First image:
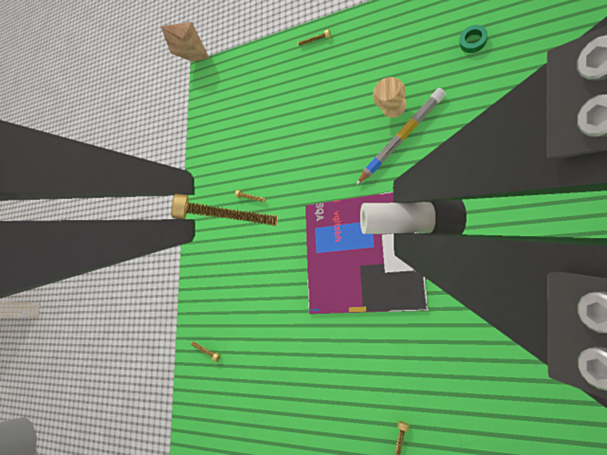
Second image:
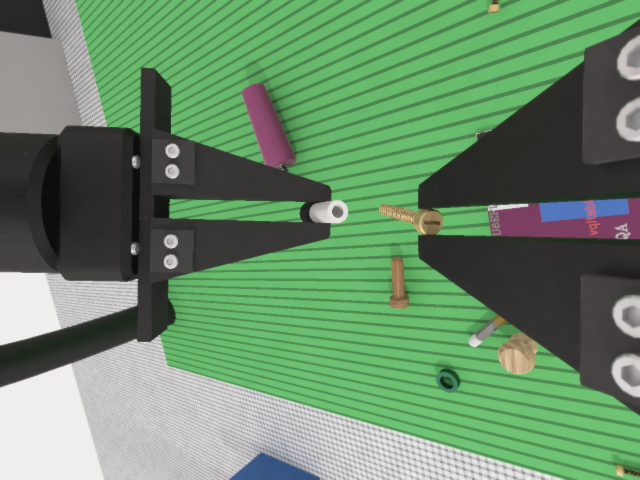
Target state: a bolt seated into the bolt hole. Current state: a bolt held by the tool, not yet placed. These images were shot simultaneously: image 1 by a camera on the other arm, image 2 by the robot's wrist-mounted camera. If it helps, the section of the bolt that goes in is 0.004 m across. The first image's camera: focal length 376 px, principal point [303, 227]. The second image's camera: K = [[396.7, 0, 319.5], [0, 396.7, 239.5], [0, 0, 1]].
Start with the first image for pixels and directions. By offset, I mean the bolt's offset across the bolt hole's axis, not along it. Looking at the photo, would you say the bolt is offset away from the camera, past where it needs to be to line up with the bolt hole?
Yes

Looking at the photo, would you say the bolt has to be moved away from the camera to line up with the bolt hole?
No

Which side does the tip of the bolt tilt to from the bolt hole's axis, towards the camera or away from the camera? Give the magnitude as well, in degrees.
away, 6.0°

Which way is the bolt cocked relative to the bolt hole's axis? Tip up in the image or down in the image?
down

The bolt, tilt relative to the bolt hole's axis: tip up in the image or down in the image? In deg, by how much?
down, 9.5°

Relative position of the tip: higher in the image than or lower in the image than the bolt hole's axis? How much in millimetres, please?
0 mm
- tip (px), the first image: [277, 221]
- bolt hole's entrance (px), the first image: [363, 218]
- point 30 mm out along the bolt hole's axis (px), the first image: [264, 220]
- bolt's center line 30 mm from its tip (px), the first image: [179, 206]
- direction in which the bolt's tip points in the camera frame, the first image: [0.98, 0.14, 0.17]
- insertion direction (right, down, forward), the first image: [1.00, -0.02, 0.06]
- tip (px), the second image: [383, 208]
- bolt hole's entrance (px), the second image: [337, 211]
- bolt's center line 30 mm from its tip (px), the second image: [429, 221]
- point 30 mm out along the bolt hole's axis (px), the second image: [375, 208]
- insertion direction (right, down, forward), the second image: [-0.39, -0.03, 0.92]
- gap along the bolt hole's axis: 26 mm
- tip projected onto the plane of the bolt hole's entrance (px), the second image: [349, 211]
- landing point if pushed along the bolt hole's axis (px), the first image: [359, 219]

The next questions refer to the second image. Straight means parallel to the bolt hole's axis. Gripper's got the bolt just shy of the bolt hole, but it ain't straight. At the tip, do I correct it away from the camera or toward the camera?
Toward

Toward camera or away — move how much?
6 mm toward the camera.

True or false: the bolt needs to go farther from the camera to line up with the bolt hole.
False
